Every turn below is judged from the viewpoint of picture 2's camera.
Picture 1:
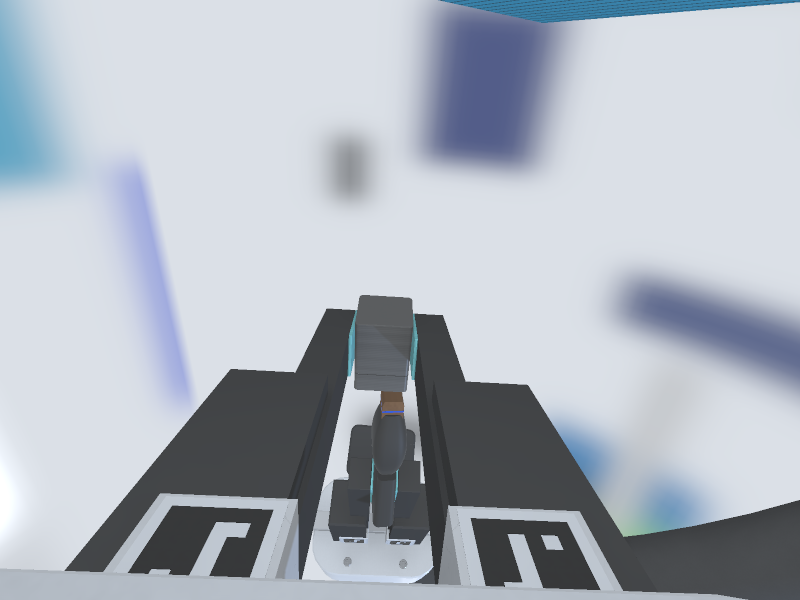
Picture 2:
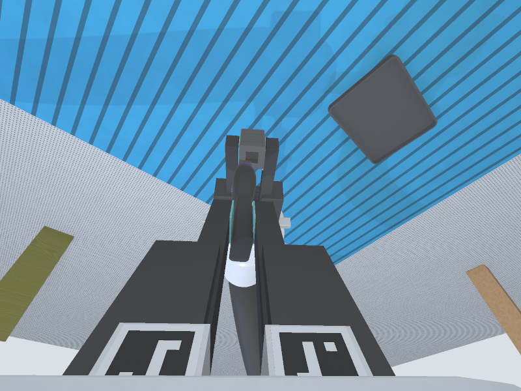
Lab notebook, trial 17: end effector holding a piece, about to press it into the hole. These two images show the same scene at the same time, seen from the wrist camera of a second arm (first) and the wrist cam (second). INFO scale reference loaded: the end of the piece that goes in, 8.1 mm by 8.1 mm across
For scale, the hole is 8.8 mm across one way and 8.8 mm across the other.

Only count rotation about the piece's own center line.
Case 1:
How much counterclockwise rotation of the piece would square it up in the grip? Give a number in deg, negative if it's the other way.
6

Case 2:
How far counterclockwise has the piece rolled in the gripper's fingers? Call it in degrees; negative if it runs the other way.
-6
